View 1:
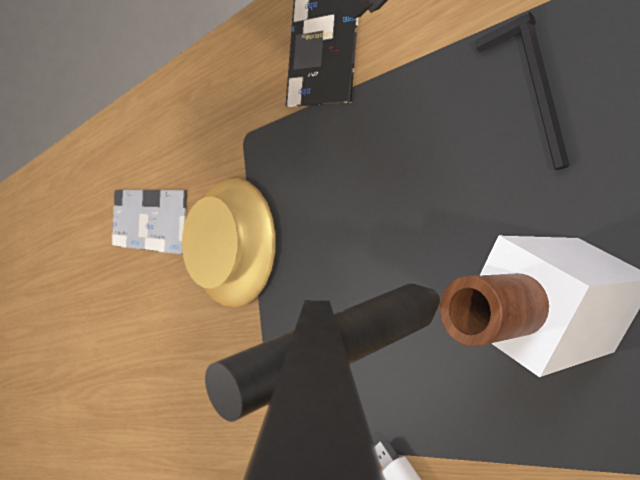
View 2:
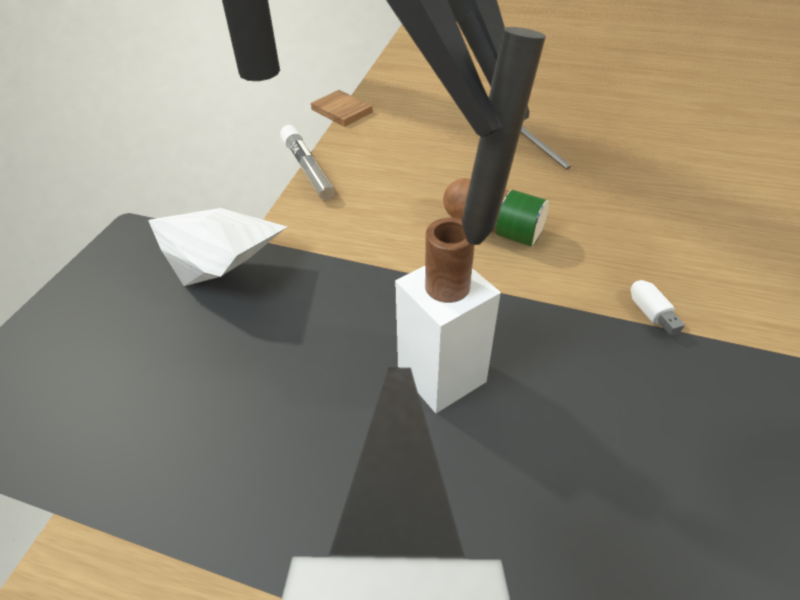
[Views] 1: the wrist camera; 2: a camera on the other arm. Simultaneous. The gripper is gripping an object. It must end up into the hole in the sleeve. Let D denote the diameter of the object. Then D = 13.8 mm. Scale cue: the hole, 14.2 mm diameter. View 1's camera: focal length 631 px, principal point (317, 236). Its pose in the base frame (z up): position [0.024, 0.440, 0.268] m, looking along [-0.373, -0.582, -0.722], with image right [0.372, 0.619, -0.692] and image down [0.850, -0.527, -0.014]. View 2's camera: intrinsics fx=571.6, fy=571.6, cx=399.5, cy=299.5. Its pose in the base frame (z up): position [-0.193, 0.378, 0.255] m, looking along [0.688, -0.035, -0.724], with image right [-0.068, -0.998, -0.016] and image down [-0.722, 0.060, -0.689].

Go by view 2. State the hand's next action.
Swing the object's rear end 7.1° left and 10.6° closer to the camera, pivoting on its leading end. Move the object 10 mm left and 7 mm farther from the camera. Then push it straight in.
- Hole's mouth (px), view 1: (469, 311)
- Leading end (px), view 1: (431, 298)
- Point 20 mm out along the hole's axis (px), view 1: (431, 316)
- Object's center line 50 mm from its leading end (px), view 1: (315, 350)
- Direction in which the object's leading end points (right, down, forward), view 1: [0.71, -0.20, 0.67]
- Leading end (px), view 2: (474, 241)
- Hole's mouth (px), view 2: (450, 232)
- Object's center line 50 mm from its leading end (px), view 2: (503, 120)
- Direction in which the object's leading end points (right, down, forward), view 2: [-0.13, 0.79, 0.59]
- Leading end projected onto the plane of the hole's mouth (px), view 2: (473, 245)
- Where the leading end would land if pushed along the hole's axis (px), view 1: (435, 298)

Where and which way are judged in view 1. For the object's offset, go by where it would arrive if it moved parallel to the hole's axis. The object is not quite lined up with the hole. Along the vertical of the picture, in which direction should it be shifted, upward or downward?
Downward

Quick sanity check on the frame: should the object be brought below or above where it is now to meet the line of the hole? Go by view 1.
Below
